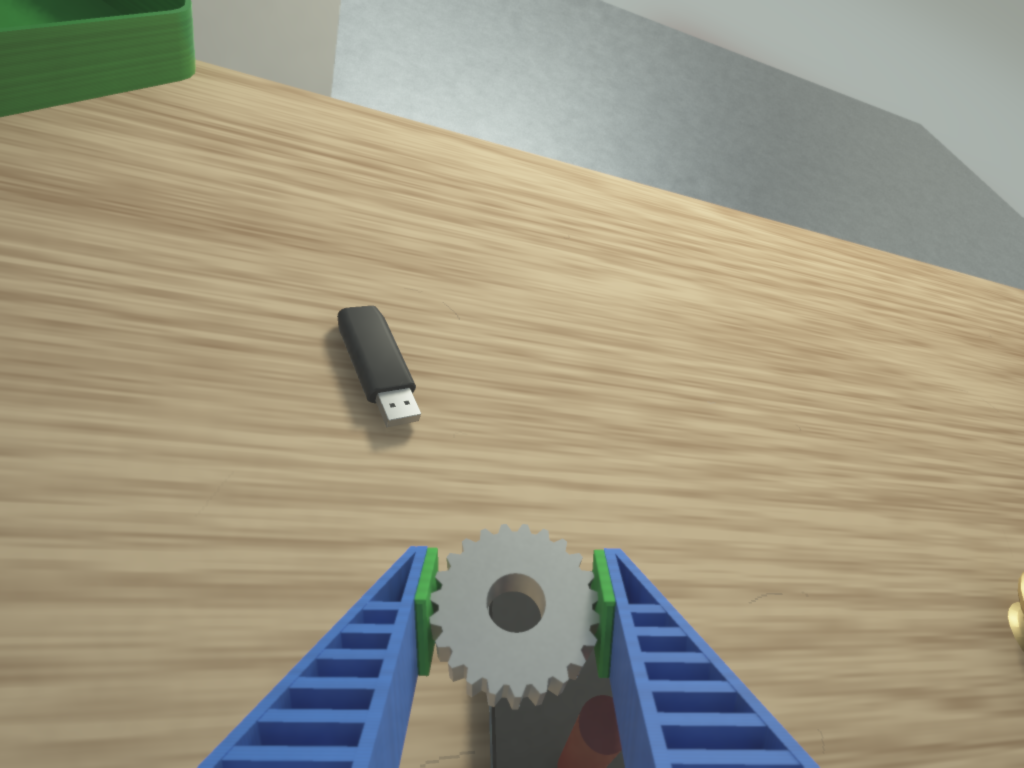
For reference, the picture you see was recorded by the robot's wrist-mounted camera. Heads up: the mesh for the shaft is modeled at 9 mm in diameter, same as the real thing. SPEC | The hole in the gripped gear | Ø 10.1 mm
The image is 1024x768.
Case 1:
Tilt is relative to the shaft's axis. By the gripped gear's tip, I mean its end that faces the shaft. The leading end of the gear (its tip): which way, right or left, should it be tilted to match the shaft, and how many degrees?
Right, 2.4°

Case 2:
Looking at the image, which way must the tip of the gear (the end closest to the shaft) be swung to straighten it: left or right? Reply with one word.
right

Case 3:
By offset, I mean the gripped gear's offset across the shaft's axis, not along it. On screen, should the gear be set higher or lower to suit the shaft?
lower

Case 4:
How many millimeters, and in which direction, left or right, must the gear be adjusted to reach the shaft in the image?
16 mm, right
